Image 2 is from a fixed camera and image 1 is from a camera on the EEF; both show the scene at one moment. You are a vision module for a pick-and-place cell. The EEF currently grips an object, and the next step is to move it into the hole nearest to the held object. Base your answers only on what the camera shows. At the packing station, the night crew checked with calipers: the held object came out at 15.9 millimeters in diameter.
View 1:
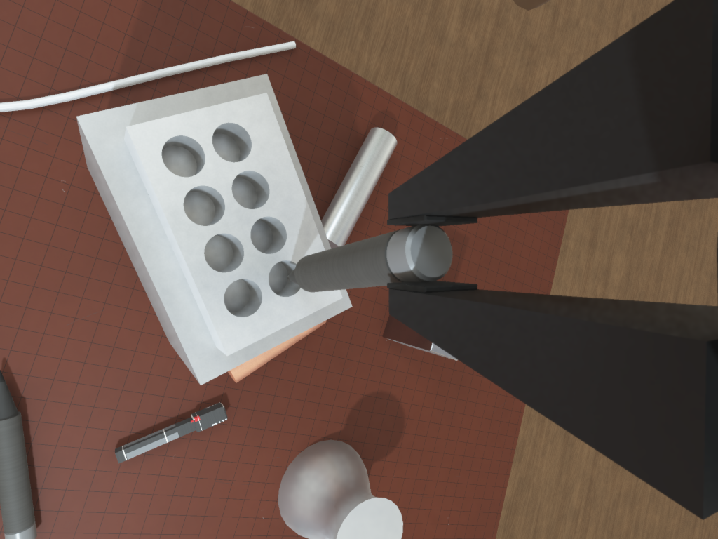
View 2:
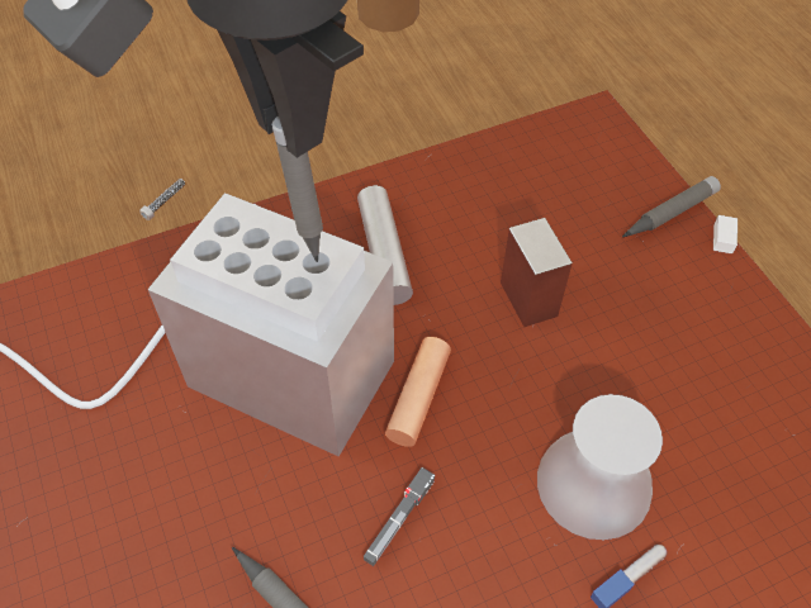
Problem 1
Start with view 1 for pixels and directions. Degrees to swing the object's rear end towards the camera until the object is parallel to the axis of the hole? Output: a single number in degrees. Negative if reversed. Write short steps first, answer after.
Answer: Leading end at (288, 277)
50 mm back along its center line: (333, 269)
If it were straight, that would be at (333, 283)
The difference has a component of 2.1 px closer to the camera
At about 2.34 px/mm, that's 2.1 / 2.34 = 0.9 mm
Its rear end leans asin(0.9 / 50) = 1° that way, so its leading end points farther from the camera
Answer: -1

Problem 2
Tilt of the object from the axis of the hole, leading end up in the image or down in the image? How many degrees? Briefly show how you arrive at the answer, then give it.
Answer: Leading end at (288, 277)
50 mm back along its center line: (333, 269)
If it were straight, that would be at (333, 283)
The difference has a component of 13.5 px up in the image
At about 2.6 px/mm, that's 13.5 / 2.6 = 5.2 mm
Its rear end leans asin(5.2 / 50) = 6° that way, so its leading end points down in the image
Answer: 6° down

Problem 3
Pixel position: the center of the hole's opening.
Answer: (286, 278)

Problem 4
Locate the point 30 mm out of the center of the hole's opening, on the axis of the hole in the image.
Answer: (310, 281)

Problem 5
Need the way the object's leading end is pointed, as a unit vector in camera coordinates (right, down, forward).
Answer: [-0.48, 0.08, 0.87]

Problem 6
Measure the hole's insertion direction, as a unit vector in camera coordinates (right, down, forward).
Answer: [-0.48, -0.03, 0.87]

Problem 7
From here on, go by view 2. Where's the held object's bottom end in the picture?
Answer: (317, 261)

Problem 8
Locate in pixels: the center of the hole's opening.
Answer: (316, 262)

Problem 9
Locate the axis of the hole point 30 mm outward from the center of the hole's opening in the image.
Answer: (312, 232)

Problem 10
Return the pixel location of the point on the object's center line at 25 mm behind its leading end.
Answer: (311, 233)

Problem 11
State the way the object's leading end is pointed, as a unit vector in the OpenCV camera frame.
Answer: [0.06, 0.63, 0.77]

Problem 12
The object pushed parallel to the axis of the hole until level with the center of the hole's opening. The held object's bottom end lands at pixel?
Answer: (317, 261)

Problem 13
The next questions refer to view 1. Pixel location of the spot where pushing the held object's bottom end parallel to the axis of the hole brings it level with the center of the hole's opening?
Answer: (288, 277)
